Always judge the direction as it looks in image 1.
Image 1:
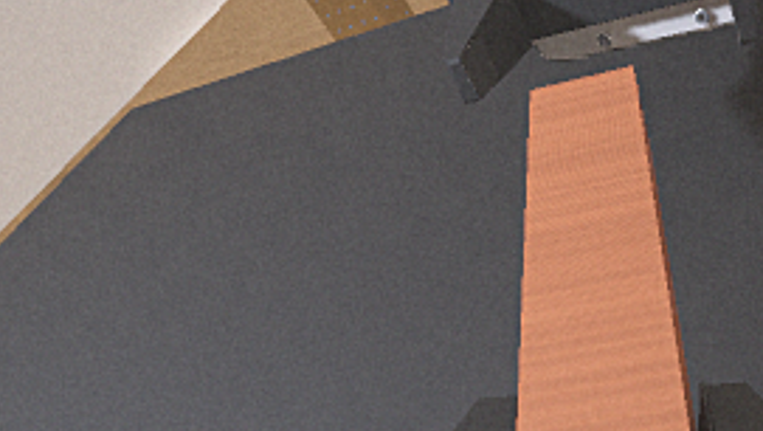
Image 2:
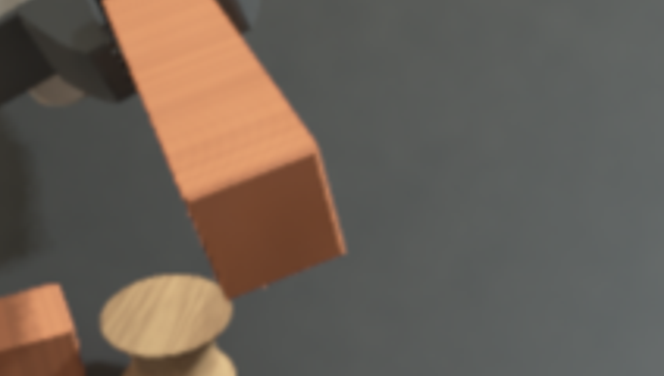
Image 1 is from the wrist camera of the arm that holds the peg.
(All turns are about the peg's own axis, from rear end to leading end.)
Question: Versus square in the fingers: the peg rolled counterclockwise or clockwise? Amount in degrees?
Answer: 9.4 degrees counterclockwise
